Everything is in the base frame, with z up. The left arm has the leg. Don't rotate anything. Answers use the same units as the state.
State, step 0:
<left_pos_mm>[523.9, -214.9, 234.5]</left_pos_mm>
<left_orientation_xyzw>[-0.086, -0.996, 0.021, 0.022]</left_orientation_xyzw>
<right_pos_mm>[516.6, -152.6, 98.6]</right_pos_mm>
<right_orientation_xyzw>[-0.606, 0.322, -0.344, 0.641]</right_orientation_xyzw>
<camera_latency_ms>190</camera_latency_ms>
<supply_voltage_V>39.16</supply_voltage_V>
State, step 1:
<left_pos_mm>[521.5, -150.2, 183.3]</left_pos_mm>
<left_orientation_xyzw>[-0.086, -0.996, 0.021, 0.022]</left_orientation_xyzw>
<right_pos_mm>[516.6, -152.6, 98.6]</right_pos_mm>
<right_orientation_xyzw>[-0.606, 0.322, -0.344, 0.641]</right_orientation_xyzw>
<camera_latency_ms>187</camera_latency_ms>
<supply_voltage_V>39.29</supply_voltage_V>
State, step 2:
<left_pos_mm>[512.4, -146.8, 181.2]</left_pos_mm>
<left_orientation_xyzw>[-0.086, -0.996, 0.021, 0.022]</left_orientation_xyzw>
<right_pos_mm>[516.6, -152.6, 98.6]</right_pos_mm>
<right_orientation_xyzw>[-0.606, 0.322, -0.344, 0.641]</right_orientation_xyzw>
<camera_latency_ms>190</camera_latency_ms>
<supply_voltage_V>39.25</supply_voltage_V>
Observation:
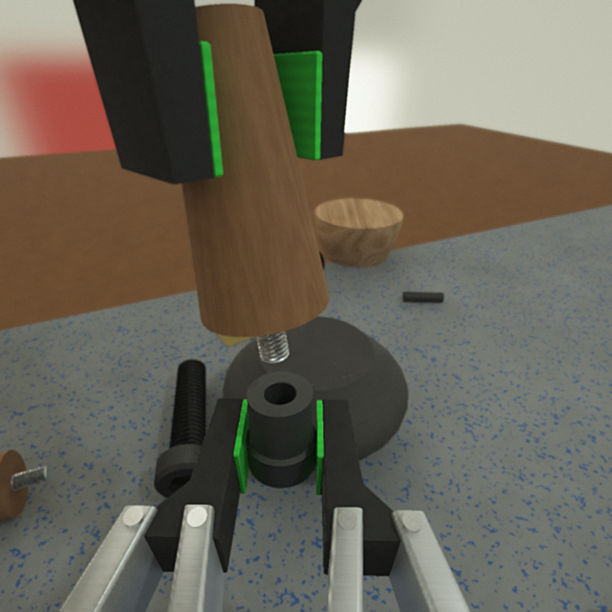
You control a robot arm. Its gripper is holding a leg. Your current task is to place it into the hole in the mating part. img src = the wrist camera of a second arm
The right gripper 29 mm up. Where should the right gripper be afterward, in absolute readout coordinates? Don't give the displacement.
[516.6, -152.6, 127.6]
